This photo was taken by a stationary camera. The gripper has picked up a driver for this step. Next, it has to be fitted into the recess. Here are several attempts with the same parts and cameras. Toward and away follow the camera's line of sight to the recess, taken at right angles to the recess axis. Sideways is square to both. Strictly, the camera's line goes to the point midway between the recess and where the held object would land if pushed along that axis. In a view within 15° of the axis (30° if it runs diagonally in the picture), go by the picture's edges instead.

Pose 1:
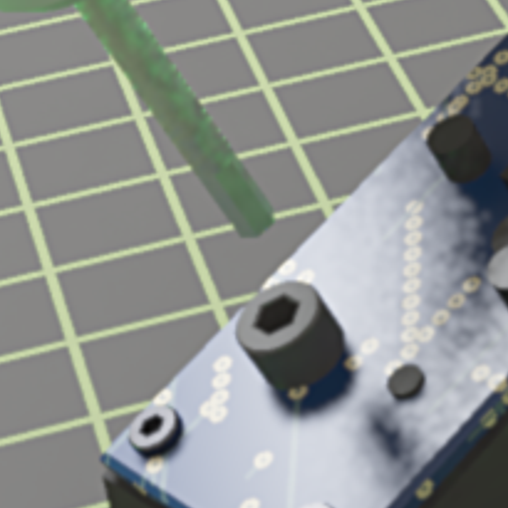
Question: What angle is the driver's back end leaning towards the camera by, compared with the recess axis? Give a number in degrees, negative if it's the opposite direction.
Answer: -2

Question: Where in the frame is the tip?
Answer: (258, 224)

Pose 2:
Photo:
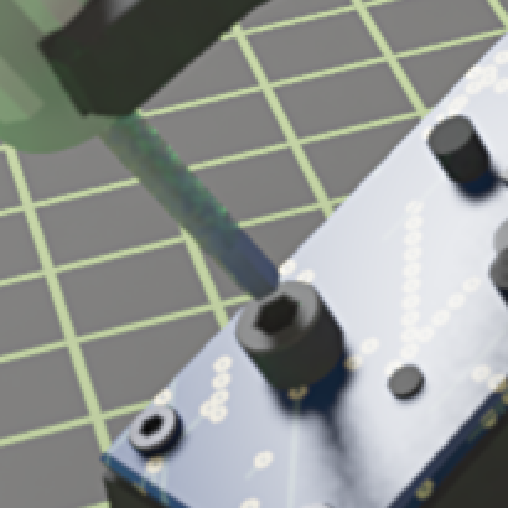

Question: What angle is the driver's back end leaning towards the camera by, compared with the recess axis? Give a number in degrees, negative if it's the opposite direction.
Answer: 8

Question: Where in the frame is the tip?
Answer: (264, 284)

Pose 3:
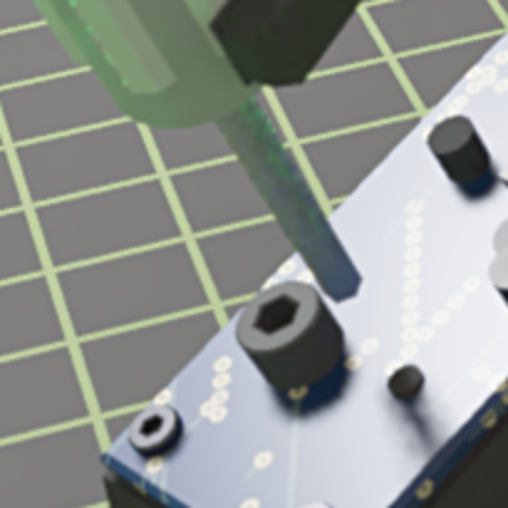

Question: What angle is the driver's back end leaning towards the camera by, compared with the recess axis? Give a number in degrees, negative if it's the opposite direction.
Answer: 9

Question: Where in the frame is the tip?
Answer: (344, 287)

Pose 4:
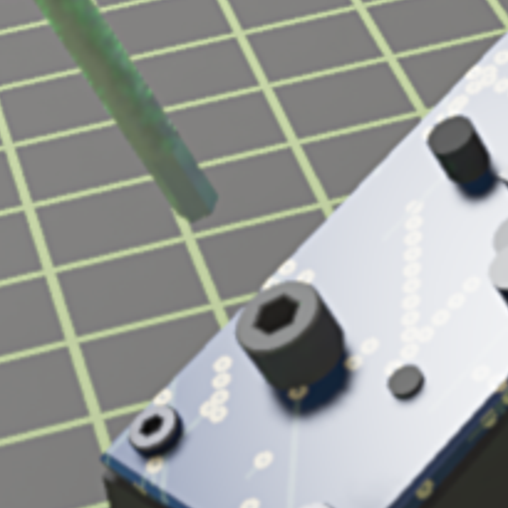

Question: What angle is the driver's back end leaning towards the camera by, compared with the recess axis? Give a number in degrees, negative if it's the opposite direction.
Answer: 3

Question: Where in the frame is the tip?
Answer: (199, 207)

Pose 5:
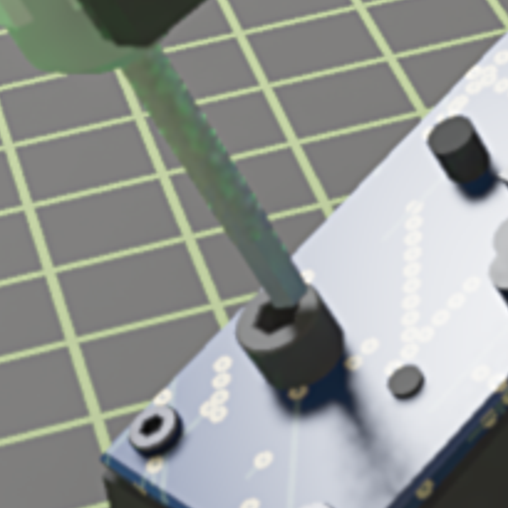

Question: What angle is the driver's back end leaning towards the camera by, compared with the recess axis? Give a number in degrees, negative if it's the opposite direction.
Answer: -4

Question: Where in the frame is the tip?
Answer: (291, 294)

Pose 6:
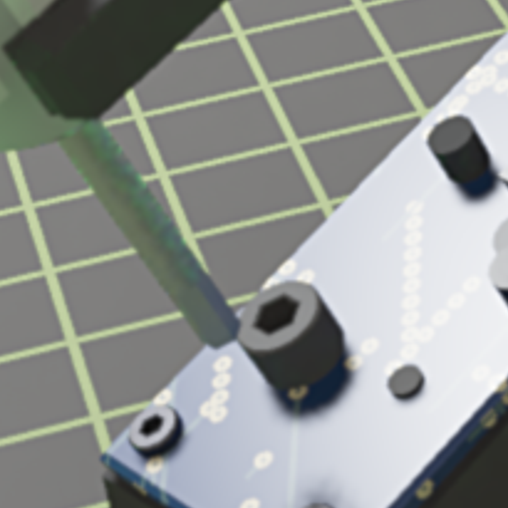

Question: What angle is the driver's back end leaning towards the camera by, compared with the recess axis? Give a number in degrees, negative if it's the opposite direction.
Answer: 4

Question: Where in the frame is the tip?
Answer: (223, 334)

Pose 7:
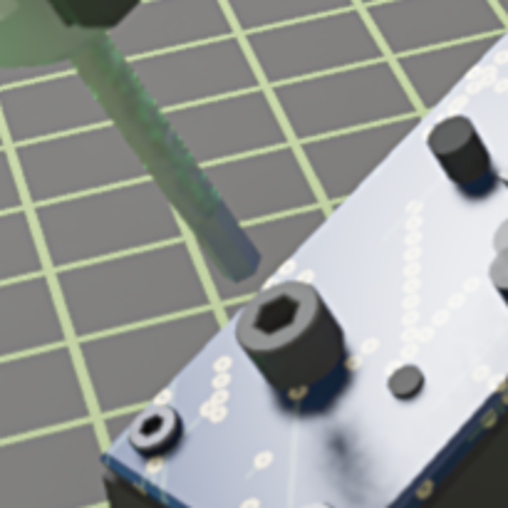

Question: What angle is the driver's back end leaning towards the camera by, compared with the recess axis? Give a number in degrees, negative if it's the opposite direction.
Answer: 0

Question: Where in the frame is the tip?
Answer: (243, 268)
